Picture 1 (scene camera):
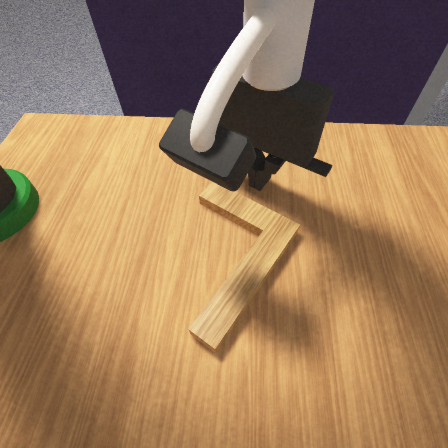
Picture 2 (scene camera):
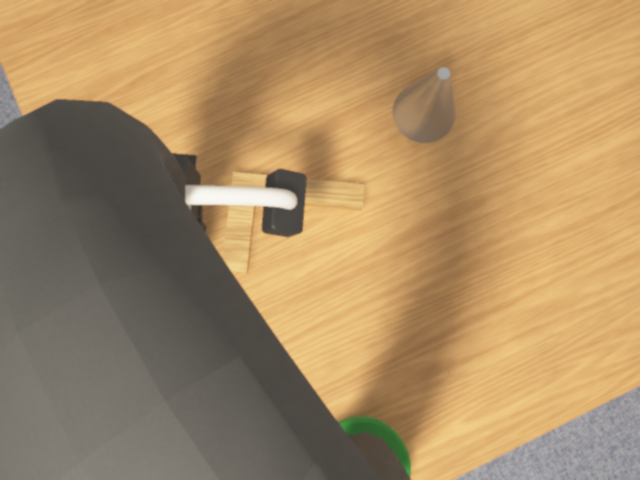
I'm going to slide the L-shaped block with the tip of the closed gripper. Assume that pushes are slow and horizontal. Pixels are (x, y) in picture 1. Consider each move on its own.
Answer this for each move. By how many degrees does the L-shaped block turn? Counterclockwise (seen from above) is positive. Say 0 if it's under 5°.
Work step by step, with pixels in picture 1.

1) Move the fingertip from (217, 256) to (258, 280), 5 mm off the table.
Center of mass: (244, 248)
Looking along the push, its line passes 19 mm right of the center of mass.
Pushing on the right turns it counterclockwise.
Answer: 12

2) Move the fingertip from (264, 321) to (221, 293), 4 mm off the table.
Center of mass: (244, 248)
Looking along the push, its line passes 46 mm left of the center of mass.
Pushing on the left turns it clockwise.
Answer: -20
